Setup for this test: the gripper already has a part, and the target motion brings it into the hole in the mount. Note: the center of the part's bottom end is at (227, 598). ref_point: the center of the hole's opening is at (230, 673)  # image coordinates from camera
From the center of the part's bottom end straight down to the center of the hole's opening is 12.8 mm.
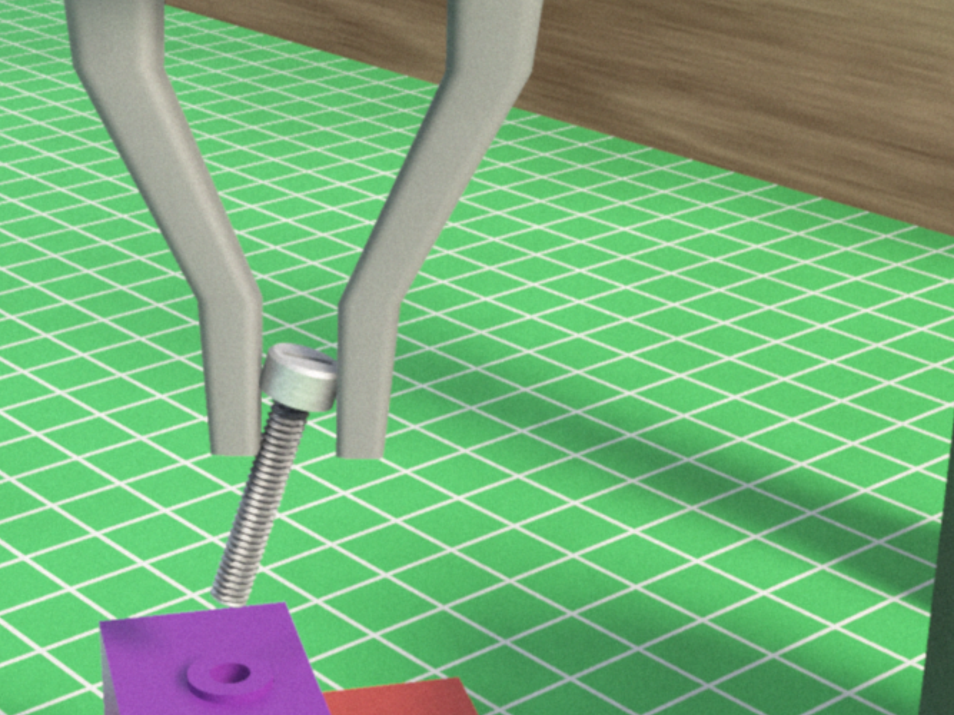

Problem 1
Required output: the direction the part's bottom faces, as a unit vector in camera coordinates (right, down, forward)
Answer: [-0.30, 0.89, 0.34]
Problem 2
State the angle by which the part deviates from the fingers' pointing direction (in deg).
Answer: 19°
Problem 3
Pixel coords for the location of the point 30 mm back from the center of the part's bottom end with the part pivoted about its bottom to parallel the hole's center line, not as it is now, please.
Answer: (222, 414)
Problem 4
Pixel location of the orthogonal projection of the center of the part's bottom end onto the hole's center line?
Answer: (227, 598)
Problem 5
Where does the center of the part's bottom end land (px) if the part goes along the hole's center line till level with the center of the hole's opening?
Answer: (230, 673)
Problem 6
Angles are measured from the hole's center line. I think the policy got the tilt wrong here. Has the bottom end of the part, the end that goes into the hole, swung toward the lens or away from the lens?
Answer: toward
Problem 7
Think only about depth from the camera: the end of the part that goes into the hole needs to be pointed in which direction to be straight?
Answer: Away from the camera
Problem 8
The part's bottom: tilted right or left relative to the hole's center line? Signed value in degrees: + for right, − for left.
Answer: -18
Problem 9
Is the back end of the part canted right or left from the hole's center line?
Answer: Right
